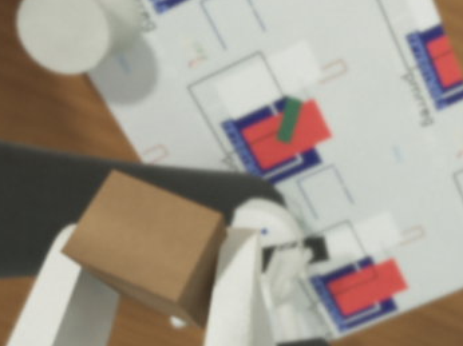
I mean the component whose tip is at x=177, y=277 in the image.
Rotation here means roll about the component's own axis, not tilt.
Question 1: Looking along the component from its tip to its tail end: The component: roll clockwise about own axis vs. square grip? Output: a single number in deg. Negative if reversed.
-21
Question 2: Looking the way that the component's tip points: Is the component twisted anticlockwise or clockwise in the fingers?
Clockwise
